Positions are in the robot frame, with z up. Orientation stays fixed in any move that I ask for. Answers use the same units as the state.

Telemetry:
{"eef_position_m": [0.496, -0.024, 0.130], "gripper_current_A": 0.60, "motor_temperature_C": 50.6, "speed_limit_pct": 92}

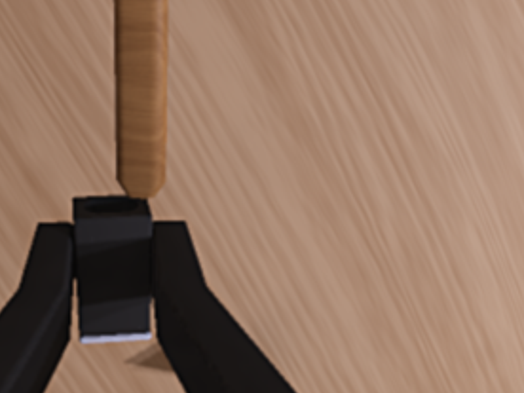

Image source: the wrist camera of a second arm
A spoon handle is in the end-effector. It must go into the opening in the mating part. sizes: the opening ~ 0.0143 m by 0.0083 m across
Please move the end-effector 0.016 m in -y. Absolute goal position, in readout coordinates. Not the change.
[0.496, -0.040, 0.130]
